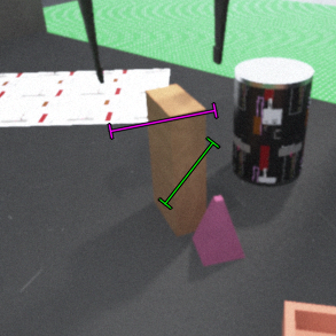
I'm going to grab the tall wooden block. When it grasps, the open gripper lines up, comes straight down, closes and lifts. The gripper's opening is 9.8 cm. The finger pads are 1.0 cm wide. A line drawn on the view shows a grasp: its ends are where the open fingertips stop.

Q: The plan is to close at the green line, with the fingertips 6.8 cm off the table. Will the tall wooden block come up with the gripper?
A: No.
